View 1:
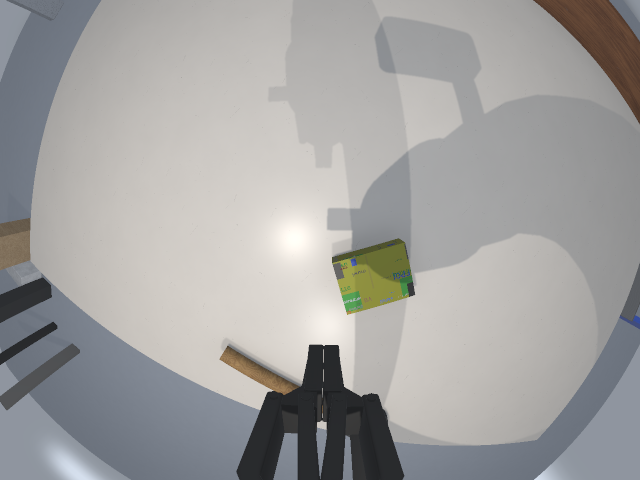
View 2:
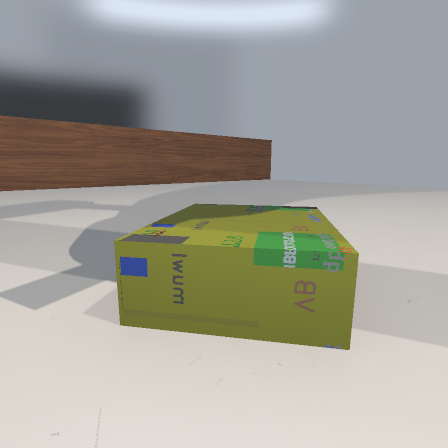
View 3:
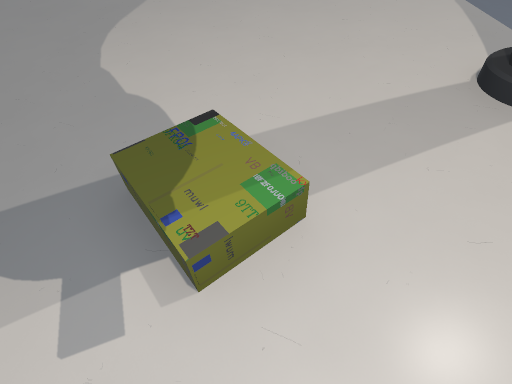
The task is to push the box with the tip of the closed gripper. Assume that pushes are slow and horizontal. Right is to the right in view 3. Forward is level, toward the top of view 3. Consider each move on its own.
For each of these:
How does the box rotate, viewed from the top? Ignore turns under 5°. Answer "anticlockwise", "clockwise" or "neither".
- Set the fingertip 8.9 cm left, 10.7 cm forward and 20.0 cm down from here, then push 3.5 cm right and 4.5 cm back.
anticlockwise
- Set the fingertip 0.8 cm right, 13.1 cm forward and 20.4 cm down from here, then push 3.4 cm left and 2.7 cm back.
anticlockwise
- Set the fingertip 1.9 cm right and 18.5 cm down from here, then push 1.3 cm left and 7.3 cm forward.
anticlockwise
